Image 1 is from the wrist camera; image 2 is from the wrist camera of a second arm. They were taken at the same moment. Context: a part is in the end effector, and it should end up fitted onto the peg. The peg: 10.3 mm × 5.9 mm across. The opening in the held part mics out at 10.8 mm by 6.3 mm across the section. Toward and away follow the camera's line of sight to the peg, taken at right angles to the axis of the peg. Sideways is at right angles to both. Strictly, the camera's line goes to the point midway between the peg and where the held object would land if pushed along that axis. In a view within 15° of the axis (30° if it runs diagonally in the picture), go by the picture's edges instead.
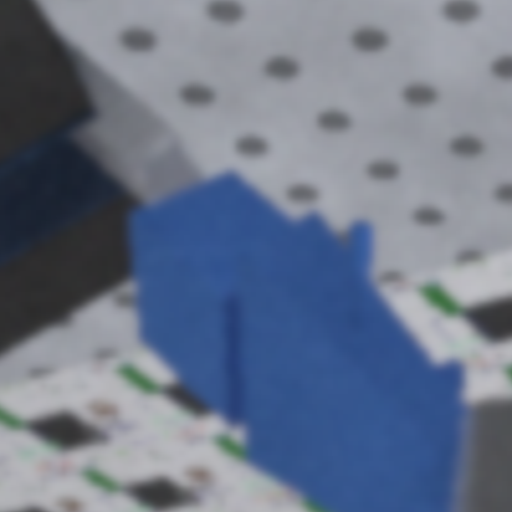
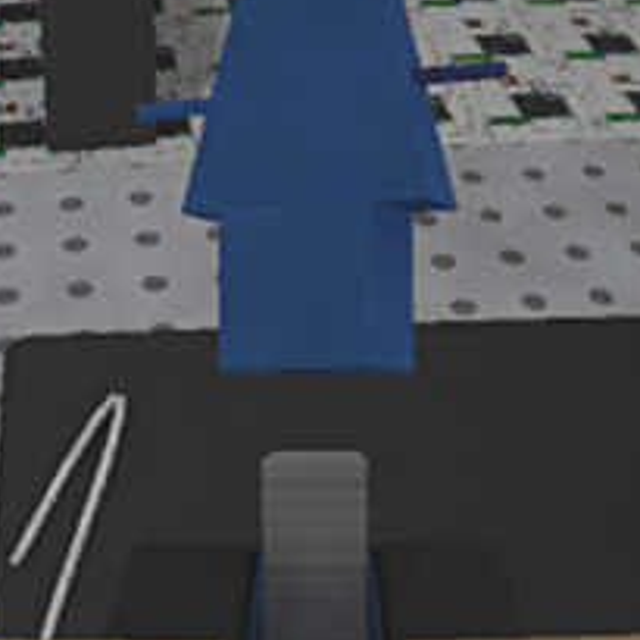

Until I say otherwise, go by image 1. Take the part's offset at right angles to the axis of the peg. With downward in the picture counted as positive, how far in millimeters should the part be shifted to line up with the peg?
-5 mm

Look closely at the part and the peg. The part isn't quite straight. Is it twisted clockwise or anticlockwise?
clockwise
